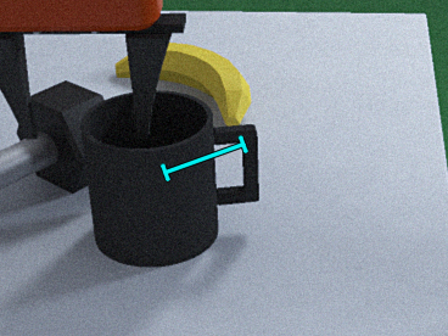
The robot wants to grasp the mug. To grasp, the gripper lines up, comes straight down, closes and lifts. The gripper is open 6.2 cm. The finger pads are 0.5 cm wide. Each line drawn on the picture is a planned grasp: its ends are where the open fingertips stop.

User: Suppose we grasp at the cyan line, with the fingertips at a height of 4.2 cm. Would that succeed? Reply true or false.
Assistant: true
